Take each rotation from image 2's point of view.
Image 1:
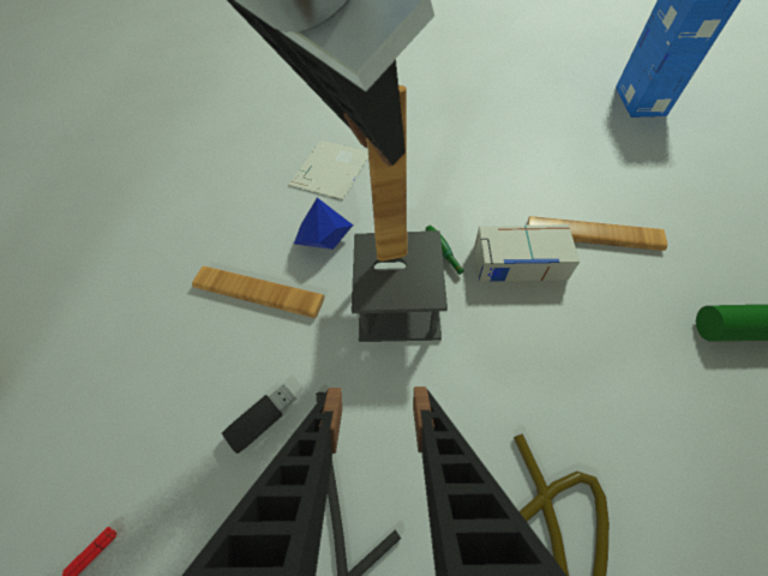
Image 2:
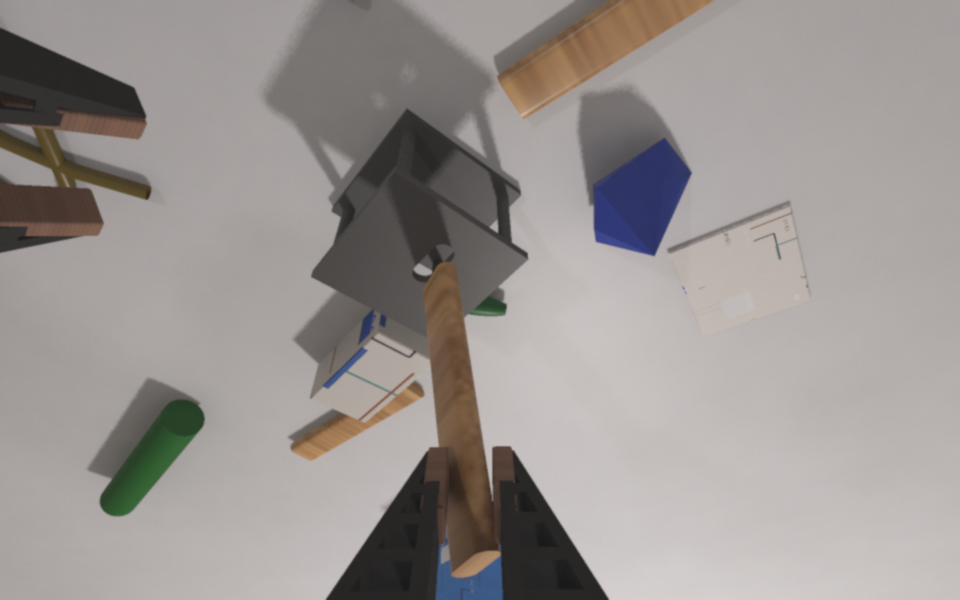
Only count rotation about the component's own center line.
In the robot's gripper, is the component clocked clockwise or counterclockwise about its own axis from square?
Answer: Clockwise
